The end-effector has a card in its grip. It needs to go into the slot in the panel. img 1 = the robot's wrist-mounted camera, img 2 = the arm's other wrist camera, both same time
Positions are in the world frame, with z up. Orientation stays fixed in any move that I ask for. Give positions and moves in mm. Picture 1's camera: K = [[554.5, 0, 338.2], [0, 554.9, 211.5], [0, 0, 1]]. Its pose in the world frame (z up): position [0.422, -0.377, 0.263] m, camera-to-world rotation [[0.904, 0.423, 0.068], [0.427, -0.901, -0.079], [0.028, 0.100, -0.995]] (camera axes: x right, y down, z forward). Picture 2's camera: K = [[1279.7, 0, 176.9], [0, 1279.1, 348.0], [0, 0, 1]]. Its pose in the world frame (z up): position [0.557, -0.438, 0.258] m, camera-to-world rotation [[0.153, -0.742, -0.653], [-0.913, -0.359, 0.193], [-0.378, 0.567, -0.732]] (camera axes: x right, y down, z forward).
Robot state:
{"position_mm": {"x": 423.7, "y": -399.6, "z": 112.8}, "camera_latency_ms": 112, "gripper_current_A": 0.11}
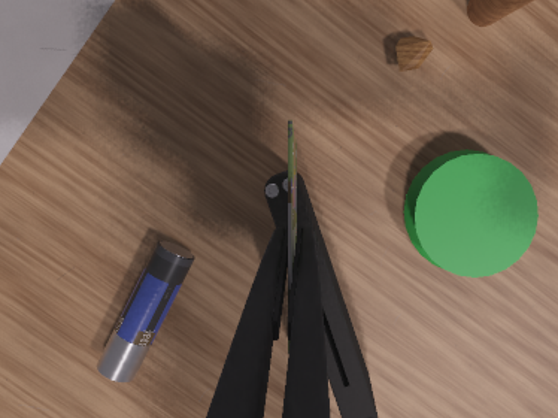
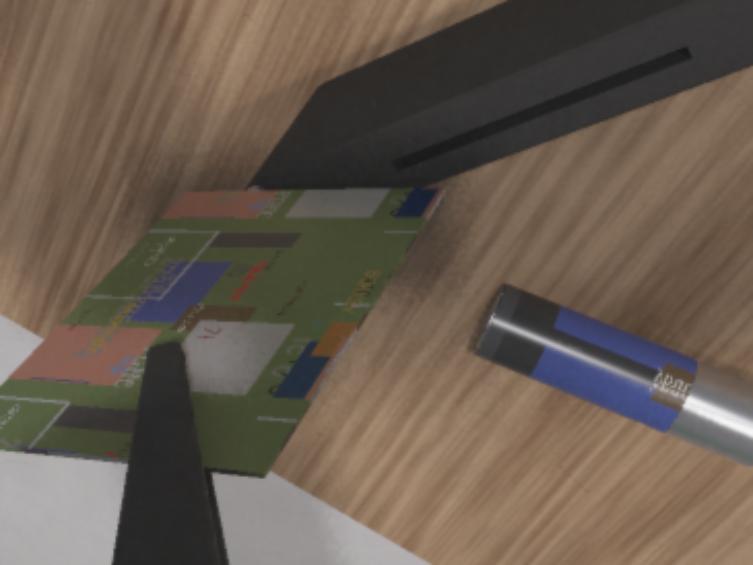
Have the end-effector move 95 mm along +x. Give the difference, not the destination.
{"x": 95.0, "y": 0.0, "z": 0.0}
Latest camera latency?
112 ms
